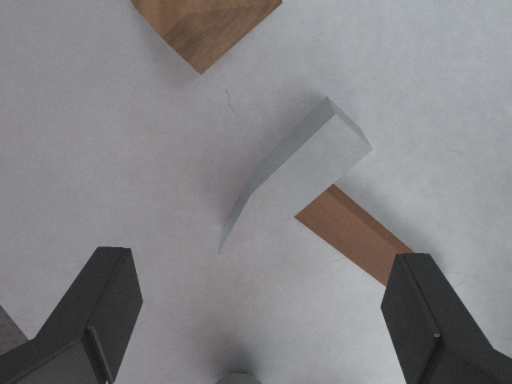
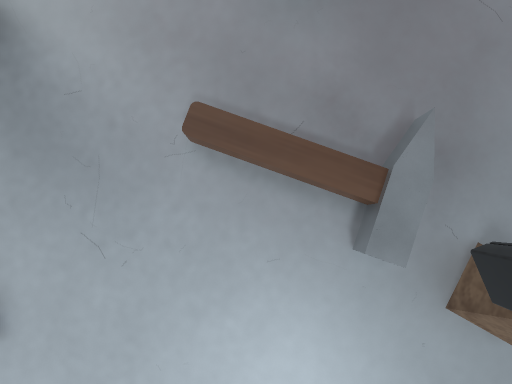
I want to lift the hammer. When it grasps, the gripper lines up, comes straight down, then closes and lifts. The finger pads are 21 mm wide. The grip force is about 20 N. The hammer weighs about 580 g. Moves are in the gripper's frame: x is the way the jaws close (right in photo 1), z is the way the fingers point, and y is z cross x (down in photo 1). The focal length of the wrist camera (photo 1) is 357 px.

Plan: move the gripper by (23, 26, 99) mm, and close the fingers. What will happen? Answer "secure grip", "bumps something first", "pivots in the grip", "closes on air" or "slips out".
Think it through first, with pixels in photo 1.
Open fingertips: (240, 180) and (367, 182)
Their height above the table: 23 mm
Way in: clear.
The fingers overlap it by 5 mm from their tips.
Width at the pads: 52 mm
Once gripped, the pads press on it head-on.
Weight: about 580 g
Center of mass: (298, 182), 7 mm horizontally from the middle of where it's gripped
The pads can hold that.
Answer: secure grip

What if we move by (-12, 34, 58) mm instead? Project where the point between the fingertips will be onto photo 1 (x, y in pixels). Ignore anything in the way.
(236, 238)

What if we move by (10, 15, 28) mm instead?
(289, 252)

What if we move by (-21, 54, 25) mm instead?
(210, 325)

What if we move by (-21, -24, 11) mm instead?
(187, 183)

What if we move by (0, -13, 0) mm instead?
(263, 243)

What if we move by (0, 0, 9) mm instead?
(262, 257)

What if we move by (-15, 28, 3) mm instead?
(213, 331)
